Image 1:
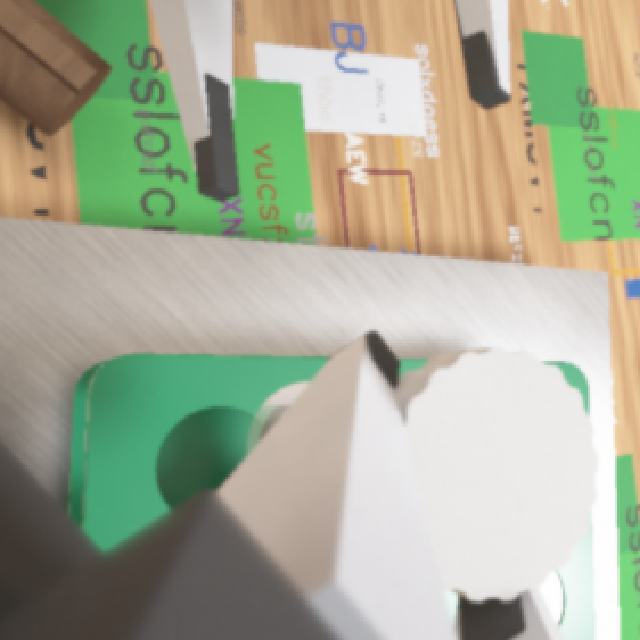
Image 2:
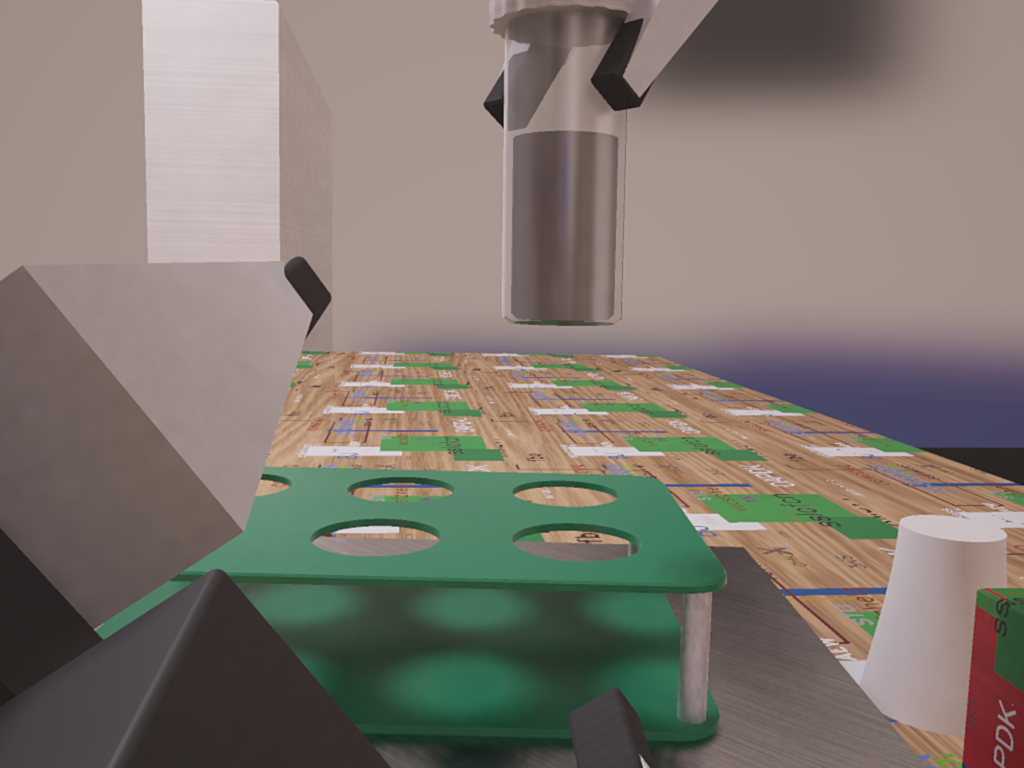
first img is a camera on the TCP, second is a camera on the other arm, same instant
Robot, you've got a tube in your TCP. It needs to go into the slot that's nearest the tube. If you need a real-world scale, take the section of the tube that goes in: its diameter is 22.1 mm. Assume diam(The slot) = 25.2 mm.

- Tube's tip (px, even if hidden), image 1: [309, 446]
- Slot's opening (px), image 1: [218, 466]
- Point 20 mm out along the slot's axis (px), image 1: [245, 472]
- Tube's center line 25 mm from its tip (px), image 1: [371, 454]
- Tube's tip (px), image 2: [562, 323]
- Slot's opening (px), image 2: [576, 541]
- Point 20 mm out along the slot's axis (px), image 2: [579, 439]
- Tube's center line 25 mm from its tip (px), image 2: [564, 183]
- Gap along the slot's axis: 42.4 mm
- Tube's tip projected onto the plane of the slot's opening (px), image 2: [555, 549]
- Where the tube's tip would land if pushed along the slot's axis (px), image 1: [239, 438]
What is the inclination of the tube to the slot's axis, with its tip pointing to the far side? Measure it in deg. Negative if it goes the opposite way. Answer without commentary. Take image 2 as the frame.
0
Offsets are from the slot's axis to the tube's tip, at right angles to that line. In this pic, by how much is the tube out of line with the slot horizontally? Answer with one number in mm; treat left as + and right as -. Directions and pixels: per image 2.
+4.0 mm
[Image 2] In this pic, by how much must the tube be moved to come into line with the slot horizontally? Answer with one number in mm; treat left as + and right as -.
-4.0 mm
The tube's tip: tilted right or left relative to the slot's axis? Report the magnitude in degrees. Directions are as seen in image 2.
1° right
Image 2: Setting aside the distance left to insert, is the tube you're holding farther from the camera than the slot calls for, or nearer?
Nearer
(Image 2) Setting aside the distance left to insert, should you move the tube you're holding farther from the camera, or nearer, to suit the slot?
Farther
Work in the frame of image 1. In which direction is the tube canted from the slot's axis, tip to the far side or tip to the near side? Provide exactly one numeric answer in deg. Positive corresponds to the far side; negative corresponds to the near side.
-1
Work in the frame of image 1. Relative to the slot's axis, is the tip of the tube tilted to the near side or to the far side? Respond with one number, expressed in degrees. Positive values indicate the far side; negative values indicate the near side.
-1
